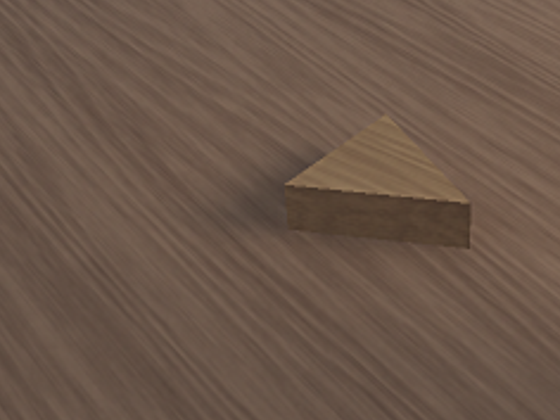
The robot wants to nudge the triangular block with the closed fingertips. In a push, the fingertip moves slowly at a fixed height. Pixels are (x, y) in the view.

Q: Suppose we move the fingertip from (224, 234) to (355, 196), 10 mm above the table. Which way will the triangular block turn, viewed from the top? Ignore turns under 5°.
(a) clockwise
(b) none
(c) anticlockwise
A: a
